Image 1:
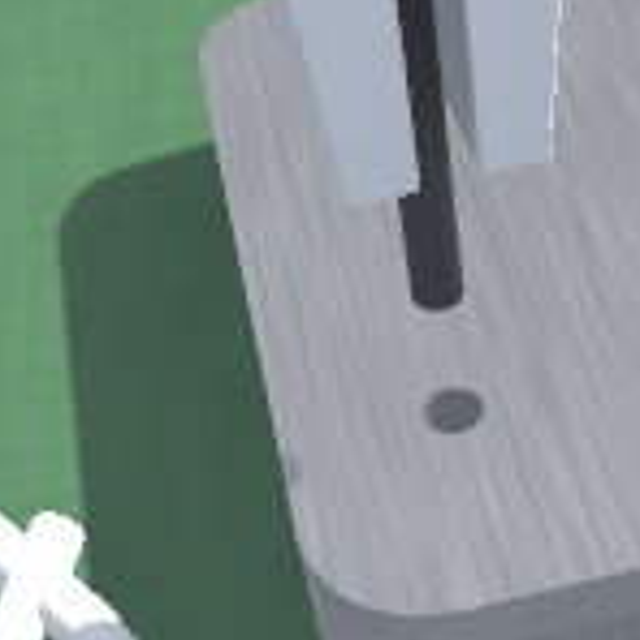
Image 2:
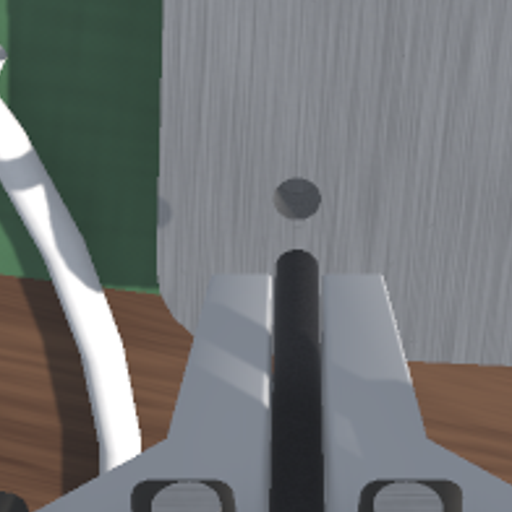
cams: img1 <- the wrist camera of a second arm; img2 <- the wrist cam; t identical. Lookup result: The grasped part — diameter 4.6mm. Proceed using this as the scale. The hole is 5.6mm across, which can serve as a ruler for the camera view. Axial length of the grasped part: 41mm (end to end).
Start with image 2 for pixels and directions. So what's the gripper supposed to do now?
It's lined up and straight, so push it straight in.
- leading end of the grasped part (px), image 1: (437, 292)
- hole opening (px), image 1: (453, 410)
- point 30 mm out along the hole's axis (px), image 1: (422, 159)
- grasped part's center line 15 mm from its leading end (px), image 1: (420, 157)
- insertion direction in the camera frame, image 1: [0.08, 0.71, 0.70]
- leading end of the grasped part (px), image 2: (296, 268)
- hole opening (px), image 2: (297, 199)
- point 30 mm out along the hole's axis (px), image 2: (297, 358)
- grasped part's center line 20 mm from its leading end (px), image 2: (296, 388)
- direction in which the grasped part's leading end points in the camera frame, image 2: [0.00, -0.33, 0.95]
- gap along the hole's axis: 14.9 mm
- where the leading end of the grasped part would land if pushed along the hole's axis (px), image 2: (296, 196)
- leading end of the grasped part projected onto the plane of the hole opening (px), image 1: (451, 408)
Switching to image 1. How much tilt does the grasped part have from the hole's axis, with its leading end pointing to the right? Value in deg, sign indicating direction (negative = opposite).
0.0
